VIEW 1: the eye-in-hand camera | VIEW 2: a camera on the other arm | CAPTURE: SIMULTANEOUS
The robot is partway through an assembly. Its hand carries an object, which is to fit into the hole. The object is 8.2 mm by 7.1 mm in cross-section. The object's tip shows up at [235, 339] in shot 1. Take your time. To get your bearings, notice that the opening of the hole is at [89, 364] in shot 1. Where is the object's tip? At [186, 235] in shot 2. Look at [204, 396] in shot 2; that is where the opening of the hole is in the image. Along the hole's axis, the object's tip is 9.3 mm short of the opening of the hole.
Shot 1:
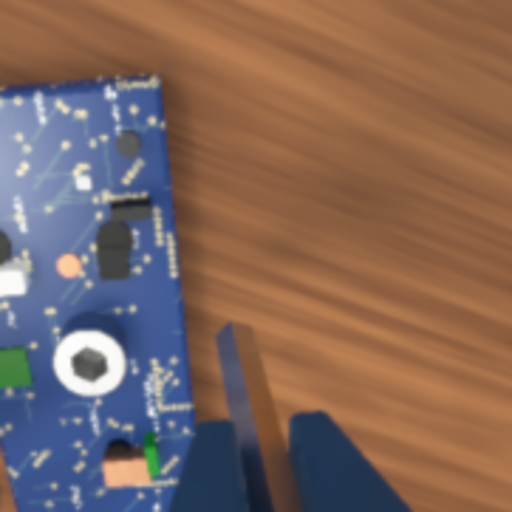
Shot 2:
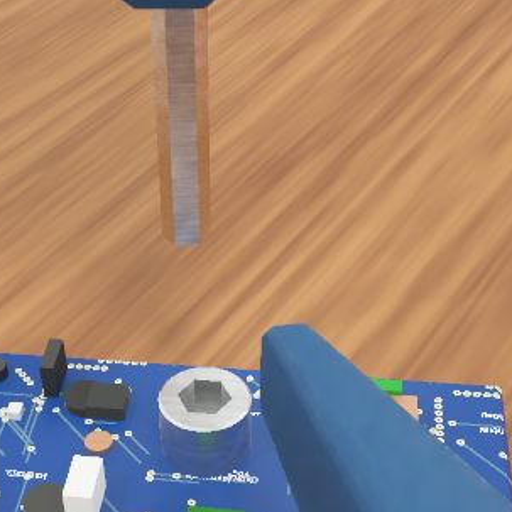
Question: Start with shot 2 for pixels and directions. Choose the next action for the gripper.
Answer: Roll the object 10.2° clockwise, as seen from its rear end. Shift the object 2 mm right and 30 mm to the near side. Then push it straight in.
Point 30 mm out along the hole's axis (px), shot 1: [76, 438]
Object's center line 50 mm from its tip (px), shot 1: [268, 481]
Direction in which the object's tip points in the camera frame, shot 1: [-0.09, -0.52, 0.85]
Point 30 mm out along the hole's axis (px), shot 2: [200, 234]
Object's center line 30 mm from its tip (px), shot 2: [180, 65]
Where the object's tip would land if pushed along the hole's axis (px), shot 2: [188, 279]
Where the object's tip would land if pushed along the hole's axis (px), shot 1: [232, 320]
